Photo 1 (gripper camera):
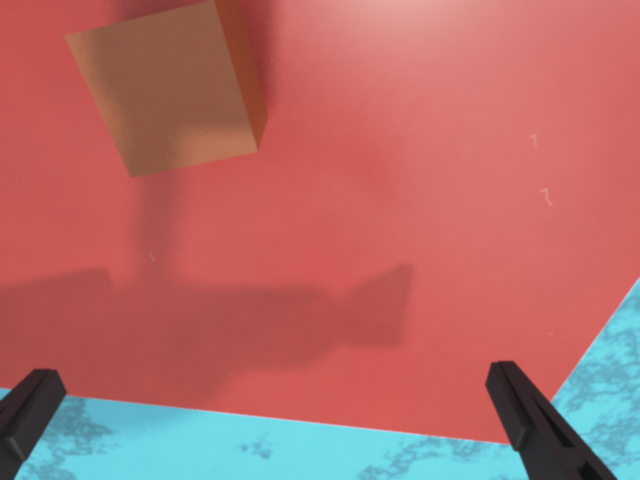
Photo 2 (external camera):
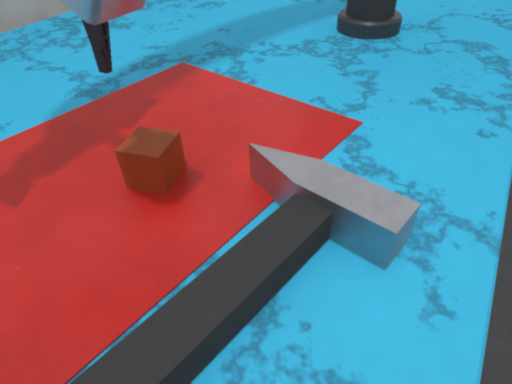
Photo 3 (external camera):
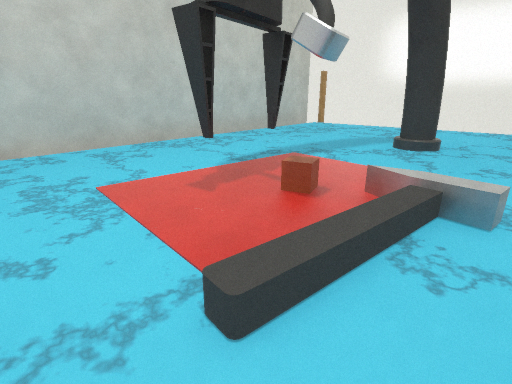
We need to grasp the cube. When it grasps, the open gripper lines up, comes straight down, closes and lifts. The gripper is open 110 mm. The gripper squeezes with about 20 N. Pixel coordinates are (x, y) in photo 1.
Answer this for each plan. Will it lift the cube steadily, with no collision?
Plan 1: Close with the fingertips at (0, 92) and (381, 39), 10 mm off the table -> Yes.
